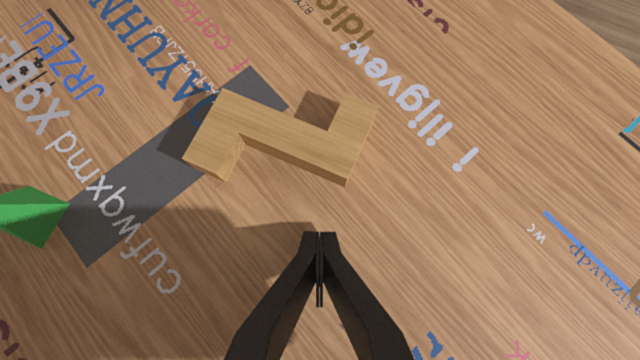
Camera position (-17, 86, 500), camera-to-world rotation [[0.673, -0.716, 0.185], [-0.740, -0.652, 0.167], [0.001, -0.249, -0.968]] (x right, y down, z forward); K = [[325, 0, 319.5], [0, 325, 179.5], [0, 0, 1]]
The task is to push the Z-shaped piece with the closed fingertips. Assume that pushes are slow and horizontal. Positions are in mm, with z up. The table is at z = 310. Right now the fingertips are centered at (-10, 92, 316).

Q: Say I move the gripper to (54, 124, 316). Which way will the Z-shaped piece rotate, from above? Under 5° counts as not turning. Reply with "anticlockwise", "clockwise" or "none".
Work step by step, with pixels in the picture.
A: The push goes from (319, 246) to (352, 130).
In the picture, it goes mostly up.
The center of mass is at (284, 138).
The push's line passes right of the center of mass.
Pushing up, right of the center of mass, turns it counterclockwise.
Answer: anticlockwise

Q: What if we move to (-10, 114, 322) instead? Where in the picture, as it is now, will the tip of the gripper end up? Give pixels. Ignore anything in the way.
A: (289, 217)
